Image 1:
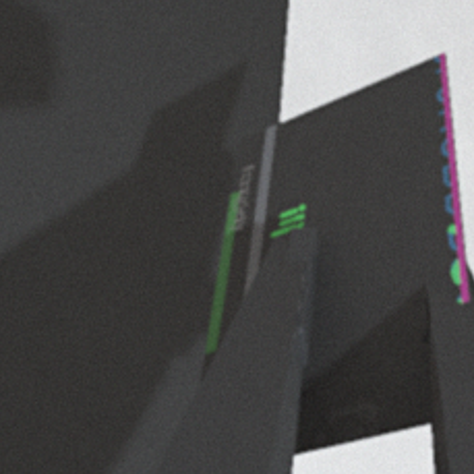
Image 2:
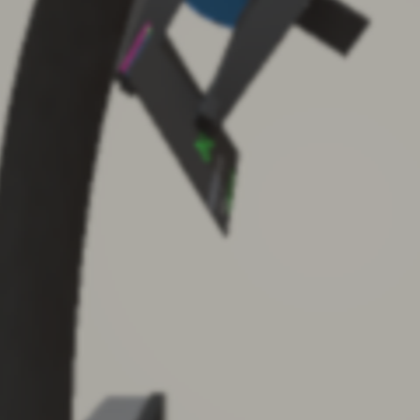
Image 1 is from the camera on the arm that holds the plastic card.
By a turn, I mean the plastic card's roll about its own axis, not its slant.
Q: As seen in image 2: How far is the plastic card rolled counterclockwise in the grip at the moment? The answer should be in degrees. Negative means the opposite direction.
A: -28
